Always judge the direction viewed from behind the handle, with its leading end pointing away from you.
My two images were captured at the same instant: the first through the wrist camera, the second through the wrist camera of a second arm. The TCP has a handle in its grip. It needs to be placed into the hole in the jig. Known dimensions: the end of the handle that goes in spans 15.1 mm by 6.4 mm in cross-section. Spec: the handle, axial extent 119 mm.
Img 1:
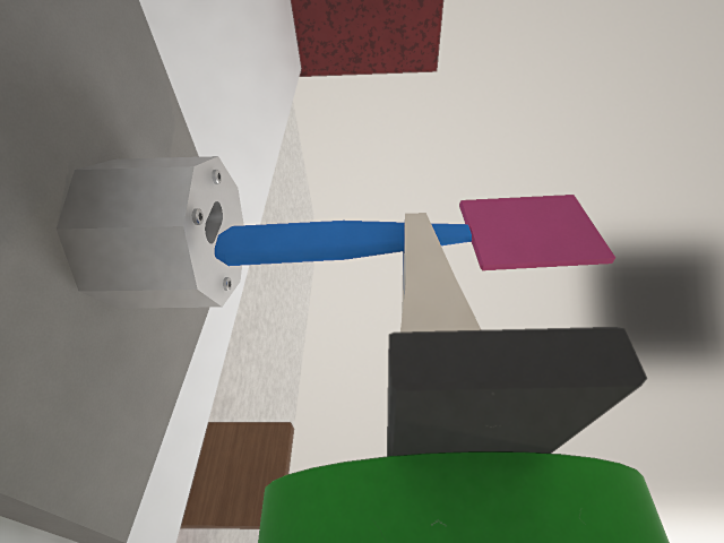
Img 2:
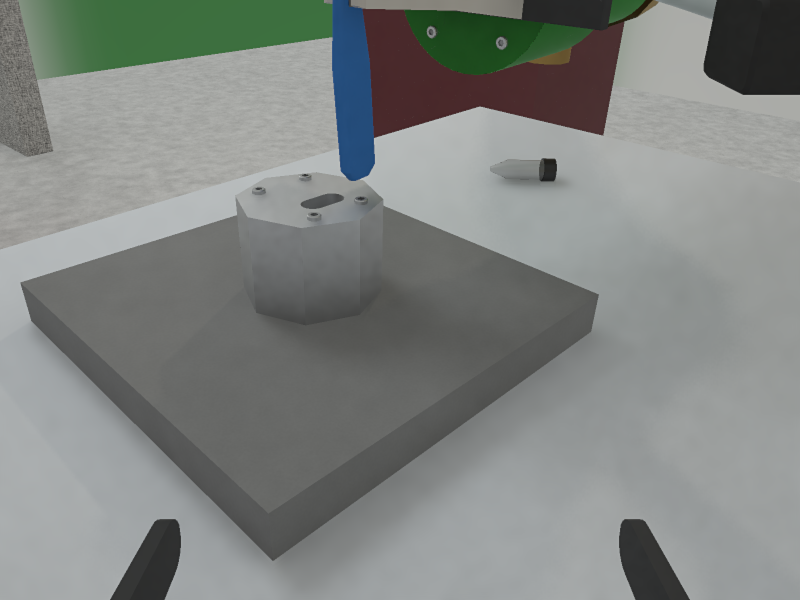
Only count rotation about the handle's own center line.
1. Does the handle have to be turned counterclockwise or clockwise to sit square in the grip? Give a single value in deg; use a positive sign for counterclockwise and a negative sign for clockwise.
4
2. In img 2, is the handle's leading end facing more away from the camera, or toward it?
Away
